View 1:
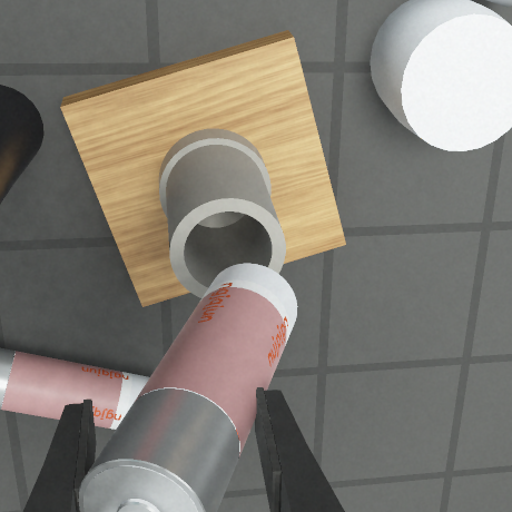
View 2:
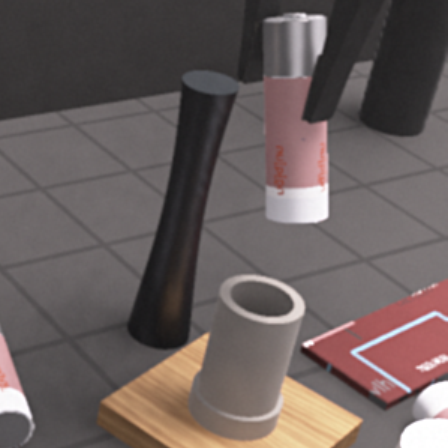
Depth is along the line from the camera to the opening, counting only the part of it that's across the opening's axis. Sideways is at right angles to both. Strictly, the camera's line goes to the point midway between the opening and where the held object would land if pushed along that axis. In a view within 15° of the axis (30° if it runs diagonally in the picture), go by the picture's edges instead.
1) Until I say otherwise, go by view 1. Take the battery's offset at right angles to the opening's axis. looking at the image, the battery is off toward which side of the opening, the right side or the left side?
the right side
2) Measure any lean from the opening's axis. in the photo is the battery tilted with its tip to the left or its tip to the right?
right
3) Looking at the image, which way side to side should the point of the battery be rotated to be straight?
Left
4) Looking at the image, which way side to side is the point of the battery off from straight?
Right
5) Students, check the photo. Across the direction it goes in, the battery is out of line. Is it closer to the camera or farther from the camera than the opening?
Closer
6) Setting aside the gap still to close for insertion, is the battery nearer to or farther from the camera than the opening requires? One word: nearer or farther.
nearer
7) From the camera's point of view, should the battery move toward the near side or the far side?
Toward the far side.
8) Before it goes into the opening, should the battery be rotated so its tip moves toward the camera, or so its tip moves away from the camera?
It should be rotated so its tip moves toward the camera.
